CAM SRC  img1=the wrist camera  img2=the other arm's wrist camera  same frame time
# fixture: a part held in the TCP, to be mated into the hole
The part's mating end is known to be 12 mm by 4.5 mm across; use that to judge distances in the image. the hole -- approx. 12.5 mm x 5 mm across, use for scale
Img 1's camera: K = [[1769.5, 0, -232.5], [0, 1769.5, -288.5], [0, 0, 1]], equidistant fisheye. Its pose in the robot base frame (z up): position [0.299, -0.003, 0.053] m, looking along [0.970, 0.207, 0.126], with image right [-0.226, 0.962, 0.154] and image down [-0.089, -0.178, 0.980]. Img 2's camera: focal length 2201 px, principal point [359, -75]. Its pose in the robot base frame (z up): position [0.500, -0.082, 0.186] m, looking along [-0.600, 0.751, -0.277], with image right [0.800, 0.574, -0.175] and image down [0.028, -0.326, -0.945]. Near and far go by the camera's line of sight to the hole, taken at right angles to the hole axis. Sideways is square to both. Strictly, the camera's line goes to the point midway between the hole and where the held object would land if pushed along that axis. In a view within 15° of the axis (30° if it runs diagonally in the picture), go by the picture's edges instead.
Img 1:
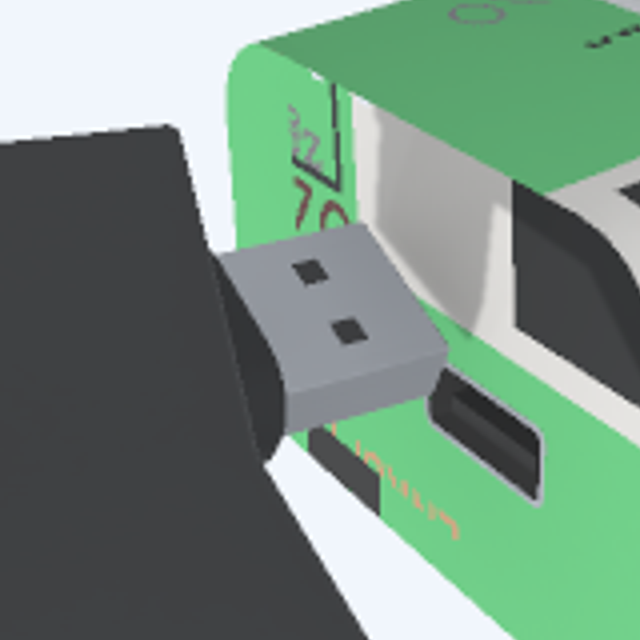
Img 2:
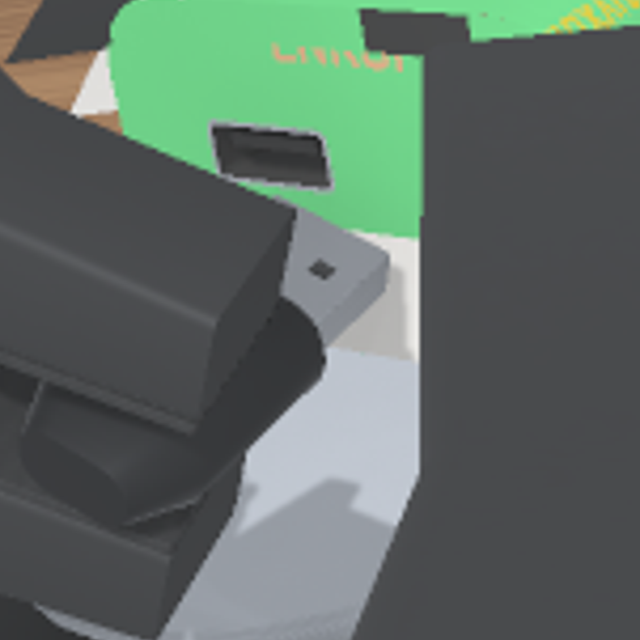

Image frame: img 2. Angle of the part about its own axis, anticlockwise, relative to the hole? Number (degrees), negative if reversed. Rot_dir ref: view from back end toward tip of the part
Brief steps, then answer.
Across its tip, its midline runs from [274, 211] to [389, 271]
Matched to the hole, that would run from [277, 233] to [388, 249]
So it's rolled about 22° clockwise
Answer: -22

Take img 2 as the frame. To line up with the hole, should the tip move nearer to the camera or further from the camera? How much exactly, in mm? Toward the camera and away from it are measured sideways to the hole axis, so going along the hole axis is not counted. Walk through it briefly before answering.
Img 2: tip at [331, 241], hole at [269, 155]
Img 1: tip at [399, 305], hole at [482, 426]
Let g be the gap along the axis, d the offset away from img 2's camera, and s the offset downward in img 2
s ≈ 9.1 mm
In img 2 it looks -0.4 mm out along the axis: 0.72 g + 0.69 d - 0.02 s = -0.4
In img 1 it looks 2.3 mm out along the axis: 0.88 g - 0.47 d - 0.05 s = 2.3
Solving: g = 1.9 mm, d = -2.3 mm
Answer: further, 2.3 mm

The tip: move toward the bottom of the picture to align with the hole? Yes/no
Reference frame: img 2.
no

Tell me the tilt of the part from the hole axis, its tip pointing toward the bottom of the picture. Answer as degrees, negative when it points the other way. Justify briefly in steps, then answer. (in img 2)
Tip at [331, 241]
30 mm back along its center line: [109, 444]
If it were straight, that would be at [99, 413]
The difference has a component of 31.4 px toward the bottom of the picture
At about 13.29 px/mm, that's 31.4 / 13.29 = 2.4 mm
Its back end leans asin(2.4 / 30) = 5° that way, so its tip points toward the top of the picture
Answer: -5

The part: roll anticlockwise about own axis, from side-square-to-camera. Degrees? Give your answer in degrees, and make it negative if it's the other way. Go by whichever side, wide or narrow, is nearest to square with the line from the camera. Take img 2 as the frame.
30

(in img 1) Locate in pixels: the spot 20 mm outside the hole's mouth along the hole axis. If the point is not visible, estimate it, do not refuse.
[195, 535]

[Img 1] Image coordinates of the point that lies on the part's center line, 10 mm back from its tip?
[260, 341]

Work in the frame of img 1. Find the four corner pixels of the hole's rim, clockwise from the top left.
[428, 353], [541, 434], [539, 503], [429, 418]

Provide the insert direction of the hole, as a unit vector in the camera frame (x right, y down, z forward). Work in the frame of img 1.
[0.96, -0.18, 0.21]

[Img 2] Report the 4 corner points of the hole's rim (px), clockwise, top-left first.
[209, 123], [321, 135], [331, 189], [220, 175]

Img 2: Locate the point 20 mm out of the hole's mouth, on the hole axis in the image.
[119, 256]

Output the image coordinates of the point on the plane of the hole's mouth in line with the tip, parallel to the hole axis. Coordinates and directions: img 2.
[344, 232]

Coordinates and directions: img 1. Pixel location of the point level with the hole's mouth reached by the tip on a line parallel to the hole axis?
[423, 296]
